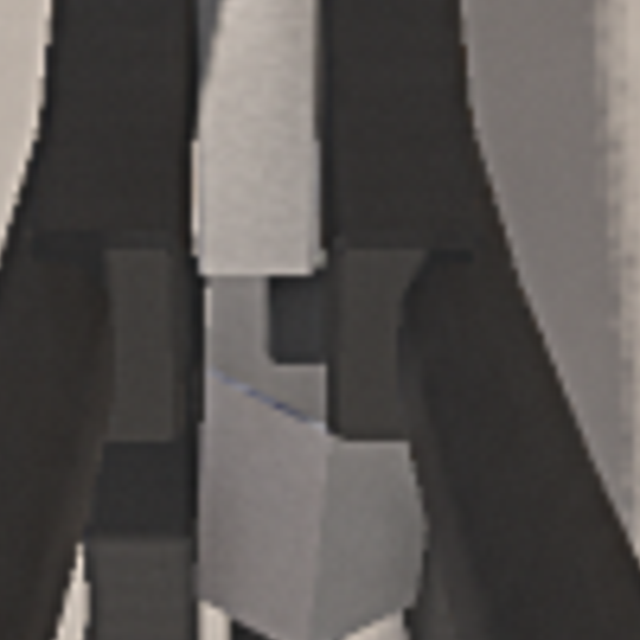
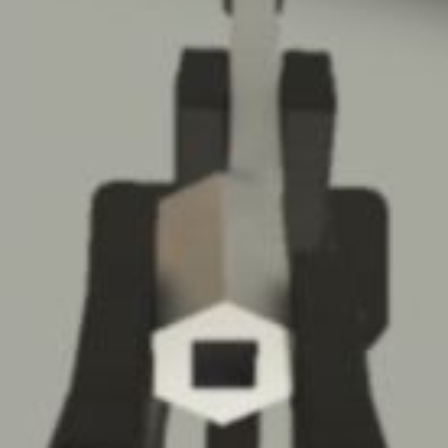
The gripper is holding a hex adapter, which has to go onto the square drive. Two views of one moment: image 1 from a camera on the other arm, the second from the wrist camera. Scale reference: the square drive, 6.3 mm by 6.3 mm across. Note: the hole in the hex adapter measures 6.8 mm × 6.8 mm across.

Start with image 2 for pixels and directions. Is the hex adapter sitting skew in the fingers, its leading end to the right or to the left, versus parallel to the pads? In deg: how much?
2 deg left

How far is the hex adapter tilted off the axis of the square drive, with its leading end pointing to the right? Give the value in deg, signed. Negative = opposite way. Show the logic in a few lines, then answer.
Leading end at [219, 229]
20 mm back along its center line: [223, 345]
If it were straight, that would be at [215, 345]
The difference has a component of 8.2 px to the right
At about 10.01 px/mm, that's 8.2 / 10.01 = 0.8 mm
Its tail end leans asin(0.8 / 20) = 2° that way, so its leading end points to the left
Answer: -2

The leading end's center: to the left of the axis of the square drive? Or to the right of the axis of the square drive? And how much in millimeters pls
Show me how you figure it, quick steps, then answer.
Leading end at [219, 229], square drive at [254, 191]
Gap along the axis ≈ 6.2 mm
Pushed straight on, it lands at [220, 198]
Its miss has a component of 34.2 px to the left
Scale that way ≈ 8.57 px/mm
Offset = 34.2 / 8.57 = 4.0 mm
Answer: 4.0 mm left

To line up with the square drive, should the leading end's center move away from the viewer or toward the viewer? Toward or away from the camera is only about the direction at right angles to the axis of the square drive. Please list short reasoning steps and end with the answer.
Leading end at [219, 229], square drive at [254, 191]
Gap along the axis ≈ 6.2 mm
Pushed straight on, it lands at [220, 198]
Its miss has a component of 7.5 px away from the viewer
Scale that way ≈ 7.21 px/mm
Offset = 7.5 / 7.21 = 1.0 mm
Answer: toward
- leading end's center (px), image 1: [326, 315]
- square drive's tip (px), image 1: [255, 227]
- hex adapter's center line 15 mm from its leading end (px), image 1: [312, 469]
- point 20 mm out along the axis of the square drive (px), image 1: [255, 442]
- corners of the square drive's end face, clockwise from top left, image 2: [227, 167], [283, 168], [280, 214], [226, 213]
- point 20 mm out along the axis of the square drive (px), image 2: [255, 298]
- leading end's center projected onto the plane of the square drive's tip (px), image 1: [329, 243]
